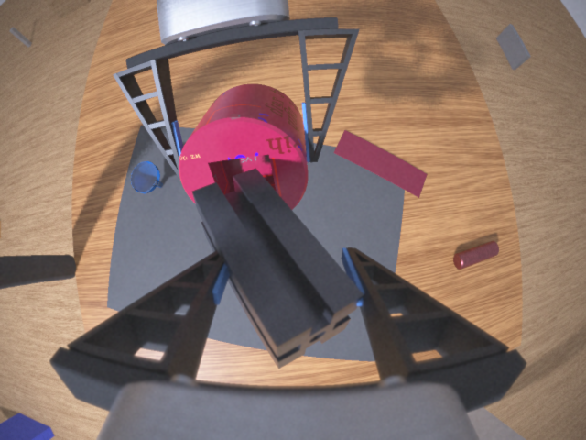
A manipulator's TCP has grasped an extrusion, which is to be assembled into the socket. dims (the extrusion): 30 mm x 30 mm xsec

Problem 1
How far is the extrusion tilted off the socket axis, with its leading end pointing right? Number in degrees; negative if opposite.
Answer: -31

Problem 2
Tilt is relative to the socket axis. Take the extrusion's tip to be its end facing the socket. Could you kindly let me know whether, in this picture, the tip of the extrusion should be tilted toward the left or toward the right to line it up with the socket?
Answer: The tip should be tilted toward the right.

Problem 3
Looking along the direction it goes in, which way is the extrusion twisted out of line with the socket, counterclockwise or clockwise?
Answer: It's twisted 8° clockwise out of line.

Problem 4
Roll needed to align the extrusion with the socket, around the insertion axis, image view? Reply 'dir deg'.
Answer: ccw 8

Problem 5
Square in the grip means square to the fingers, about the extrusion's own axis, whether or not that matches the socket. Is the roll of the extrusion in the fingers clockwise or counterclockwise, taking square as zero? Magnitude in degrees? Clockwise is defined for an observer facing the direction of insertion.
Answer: Clockwise, 1°

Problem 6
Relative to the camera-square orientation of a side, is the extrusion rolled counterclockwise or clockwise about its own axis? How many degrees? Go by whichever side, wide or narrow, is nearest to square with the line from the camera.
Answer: Clockwise, 15°
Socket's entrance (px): (244, 183)
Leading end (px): (229, 204)
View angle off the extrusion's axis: 45°
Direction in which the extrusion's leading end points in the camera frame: [-0.53, -0.63, 0.57]
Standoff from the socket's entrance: 17.2 mm
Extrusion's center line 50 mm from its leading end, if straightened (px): (207, 301)
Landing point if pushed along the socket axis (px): (234, 182)
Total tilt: 32°
